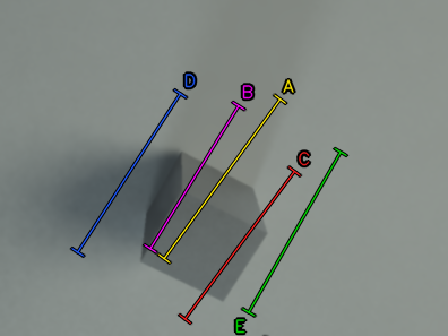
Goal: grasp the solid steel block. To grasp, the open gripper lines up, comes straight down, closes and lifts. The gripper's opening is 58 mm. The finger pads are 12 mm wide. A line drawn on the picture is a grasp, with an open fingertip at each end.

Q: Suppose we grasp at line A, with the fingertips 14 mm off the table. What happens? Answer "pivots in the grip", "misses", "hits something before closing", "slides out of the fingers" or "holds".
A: holds
